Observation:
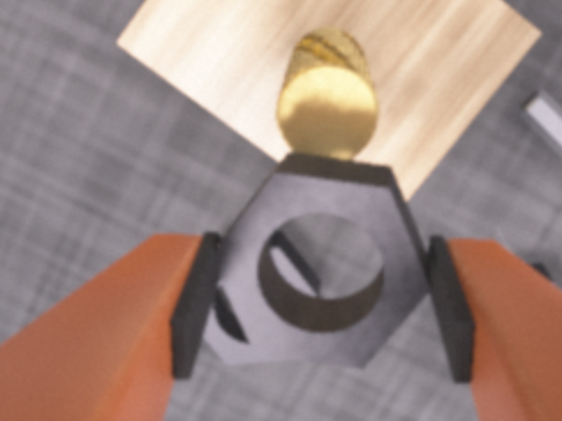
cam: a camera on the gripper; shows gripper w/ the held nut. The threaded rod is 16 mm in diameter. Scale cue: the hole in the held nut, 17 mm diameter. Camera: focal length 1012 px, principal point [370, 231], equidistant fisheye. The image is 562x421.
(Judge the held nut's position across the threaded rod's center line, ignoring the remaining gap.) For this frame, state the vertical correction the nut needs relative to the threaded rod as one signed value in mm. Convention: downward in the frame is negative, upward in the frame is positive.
+17.2 mm

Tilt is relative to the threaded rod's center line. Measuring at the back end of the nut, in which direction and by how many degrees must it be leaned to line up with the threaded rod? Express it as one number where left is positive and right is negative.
-5°

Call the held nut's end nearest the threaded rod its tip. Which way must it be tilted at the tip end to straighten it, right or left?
left

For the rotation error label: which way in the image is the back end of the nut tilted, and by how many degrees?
Left, 5°
